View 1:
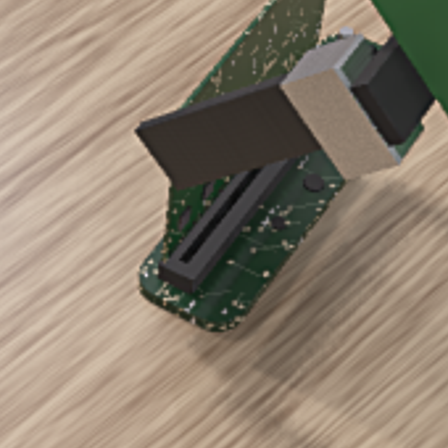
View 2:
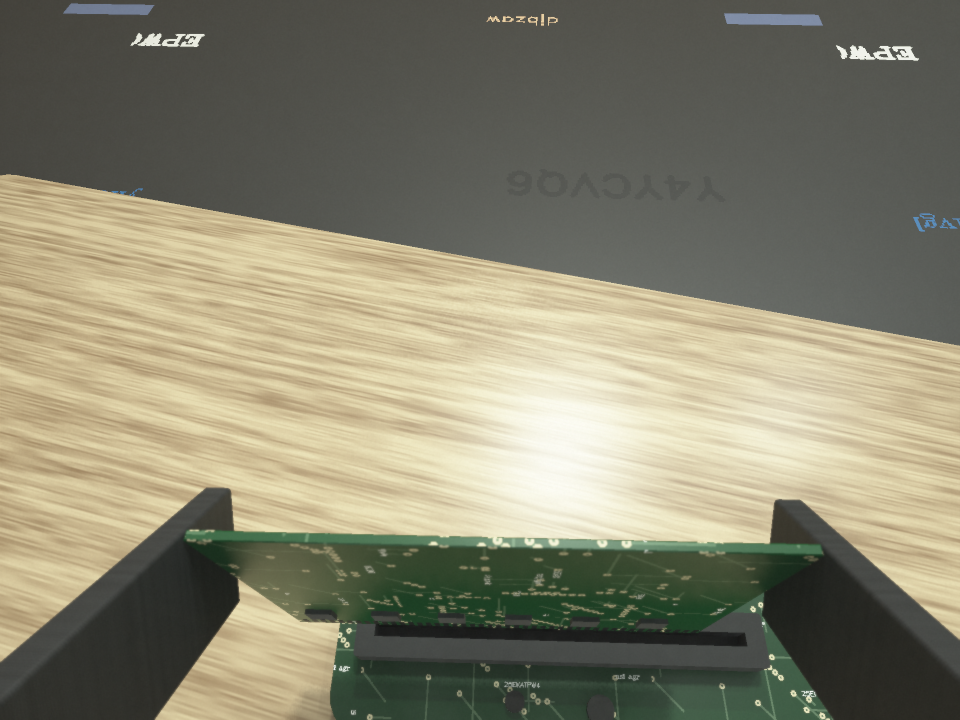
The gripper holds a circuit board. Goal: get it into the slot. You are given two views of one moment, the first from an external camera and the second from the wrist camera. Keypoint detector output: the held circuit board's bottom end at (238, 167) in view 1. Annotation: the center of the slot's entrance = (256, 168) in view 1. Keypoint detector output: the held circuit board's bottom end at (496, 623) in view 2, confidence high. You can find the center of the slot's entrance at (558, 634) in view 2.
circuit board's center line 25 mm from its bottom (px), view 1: (247, 110)
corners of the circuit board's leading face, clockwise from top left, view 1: (303, 83), (308, 85), (169, 258), (164, 256)
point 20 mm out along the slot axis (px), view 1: (263, 124)
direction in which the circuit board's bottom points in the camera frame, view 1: [-0.02, 0.60, 0.80]
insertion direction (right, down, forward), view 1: [-0.01, 0.60, 0.80]
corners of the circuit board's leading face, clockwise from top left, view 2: (311, 615), (685, 625), (687, 633), (310, 622)
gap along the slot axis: 14.7 mm
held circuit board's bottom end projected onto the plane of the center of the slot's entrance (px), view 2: (496, 634)
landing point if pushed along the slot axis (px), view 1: (234, 199)

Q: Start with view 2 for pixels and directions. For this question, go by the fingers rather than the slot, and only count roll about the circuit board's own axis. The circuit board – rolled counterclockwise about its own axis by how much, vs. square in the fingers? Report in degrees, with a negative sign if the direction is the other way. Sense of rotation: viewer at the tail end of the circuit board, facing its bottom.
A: 0

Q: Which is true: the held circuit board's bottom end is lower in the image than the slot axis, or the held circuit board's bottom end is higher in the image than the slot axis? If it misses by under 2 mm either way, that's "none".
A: none

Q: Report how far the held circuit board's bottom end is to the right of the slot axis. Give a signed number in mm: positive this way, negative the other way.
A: -15.5

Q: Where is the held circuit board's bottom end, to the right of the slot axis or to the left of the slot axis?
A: left

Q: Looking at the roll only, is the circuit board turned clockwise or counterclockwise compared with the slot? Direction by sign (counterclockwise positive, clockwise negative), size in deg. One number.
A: 0

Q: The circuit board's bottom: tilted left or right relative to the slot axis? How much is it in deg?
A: 0°

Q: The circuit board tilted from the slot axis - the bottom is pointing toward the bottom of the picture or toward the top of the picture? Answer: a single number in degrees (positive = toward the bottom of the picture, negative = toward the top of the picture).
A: 0

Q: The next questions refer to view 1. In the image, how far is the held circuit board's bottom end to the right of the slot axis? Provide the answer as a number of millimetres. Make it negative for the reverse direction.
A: -5.6

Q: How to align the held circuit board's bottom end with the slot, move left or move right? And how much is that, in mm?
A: right, 5.6 mm
